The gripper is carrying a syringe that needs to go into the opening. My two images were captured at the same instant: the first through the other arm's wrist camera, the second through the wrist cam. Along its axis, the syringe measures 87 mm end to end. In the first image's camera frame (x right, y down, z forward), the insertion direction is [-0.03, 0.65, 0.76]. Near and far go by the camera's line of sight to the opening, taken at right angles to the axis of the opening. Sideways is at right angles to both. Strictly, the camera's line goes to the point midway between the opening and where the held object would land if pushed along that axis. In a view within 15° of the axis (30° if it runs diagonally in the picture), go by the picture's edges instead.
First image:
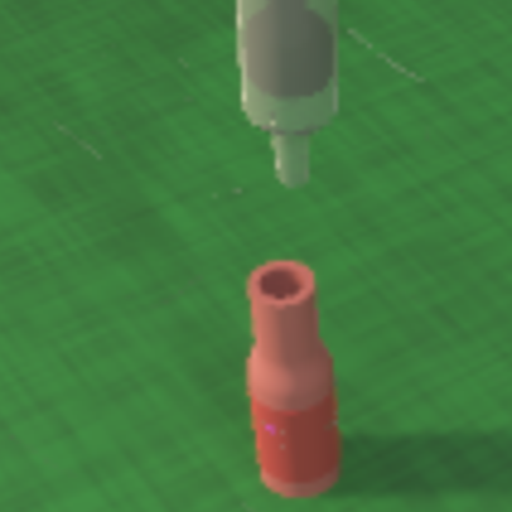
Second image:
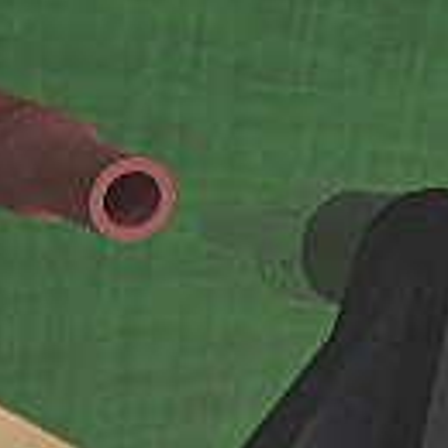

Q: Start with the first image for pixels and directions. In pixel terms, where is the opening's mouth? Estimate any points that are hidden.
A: (281, 282)
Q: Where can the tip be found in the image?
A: (293, 175)
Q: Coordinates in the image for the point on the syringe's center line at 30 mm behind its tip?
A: (287, 22)
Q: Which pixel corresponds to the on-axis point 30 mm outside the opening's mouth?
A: (265, 131)
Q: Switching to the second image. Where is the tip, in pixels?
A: (218, 227)
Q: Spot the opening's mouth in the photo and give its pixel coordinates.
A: (132, 199)
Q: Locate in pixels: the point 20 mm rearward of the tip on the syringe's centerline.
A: (339, 245)
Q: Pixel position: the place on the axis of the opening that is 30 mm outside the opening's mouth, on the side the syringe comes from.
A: (285, 258)
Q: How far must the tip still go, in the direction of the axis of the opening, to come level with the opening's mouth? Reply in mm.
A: 21.6 mm
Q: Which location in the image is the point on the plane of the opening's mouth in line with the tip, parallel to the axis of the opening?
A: (111, 185)
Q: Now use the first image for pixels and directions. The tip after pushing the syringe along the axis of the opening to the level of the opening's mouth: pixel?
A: (303, 281)
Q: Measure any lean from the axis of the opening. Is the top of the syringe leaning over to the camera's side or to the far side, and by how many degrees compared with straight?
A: To the camera's side, 7 degrees.
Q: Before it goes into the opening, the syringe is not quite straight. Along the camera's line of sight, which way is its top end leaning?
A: Toward the camera
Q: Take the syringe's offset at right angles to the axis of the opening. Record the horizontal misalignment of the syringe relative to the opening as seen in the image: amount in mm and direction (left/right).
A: 3.3 mm right
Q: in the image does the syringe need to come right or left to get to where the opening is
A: left
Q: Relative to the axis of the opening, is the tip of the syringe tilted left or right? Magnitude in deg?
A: Left, 2 degrees
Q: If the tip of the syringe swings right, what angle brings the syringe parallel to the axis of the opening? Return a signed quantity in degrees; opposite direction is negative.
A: 2
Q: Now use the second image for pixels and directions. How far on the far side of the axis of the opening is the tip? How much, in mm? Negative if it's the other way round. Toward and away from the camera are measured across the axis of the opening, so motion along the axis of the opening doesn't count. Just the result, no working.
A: -3.3
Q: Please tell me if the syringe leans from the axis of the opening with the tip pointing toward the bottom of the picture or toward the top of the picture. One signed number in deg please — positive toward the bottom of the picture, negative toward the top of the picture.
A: 8
